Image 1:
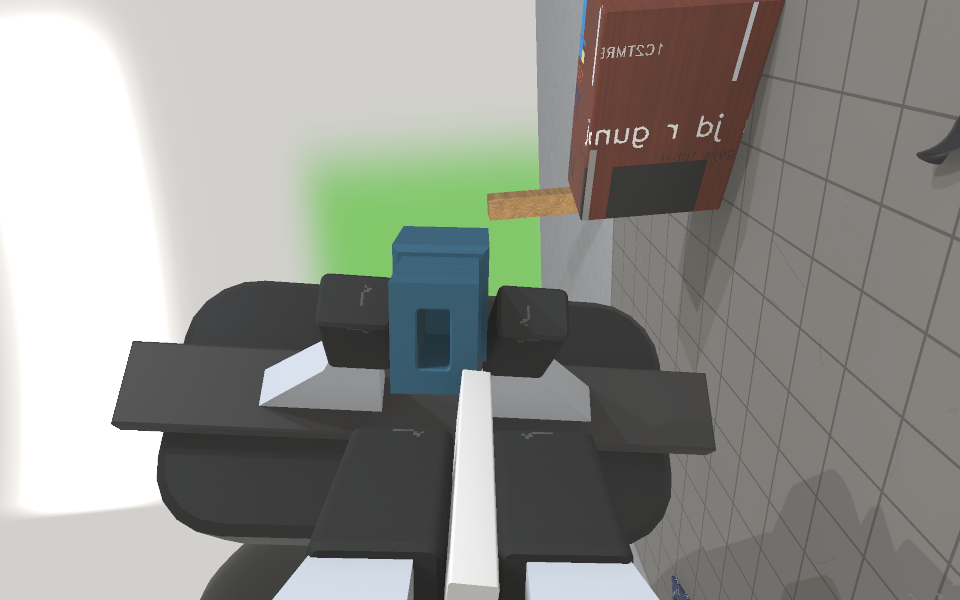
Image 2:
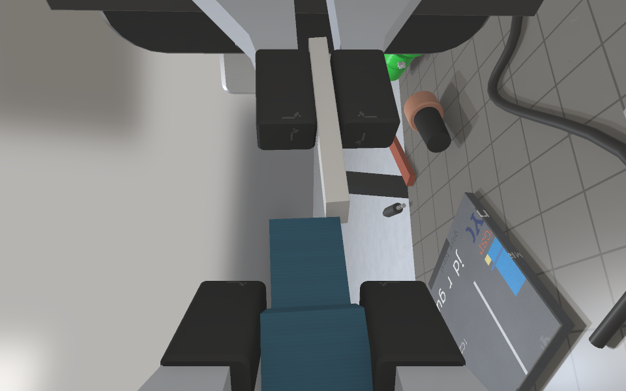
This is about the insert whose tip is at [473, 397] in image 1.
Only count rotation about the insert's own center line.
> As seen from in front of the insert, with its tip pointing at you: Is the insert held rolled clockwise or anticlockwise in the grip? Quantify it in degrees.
anticlockwise, 5°
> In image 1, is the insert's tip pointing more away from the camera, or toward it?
away
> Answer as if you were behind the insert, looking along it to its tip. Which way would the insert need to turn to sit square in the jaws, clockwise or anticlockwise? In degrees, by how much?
anticlockwise, 5°
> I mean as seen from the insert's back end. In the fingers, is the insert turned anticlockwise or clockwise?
clockwise
